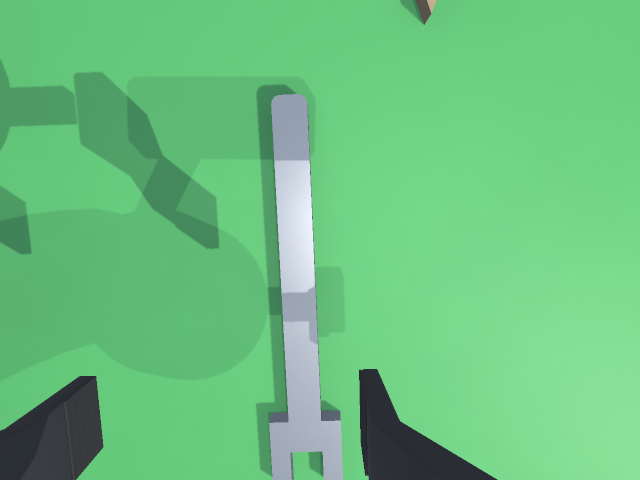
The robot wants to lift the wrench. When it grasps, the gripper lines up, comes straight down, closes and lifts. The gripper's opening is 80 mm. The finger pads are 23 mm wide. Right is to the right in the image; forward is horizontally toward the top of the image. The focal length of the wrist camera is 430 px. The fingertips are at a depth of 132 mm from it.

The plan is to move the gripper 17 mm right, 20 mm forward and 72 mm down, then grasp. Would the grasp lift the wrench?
Yes
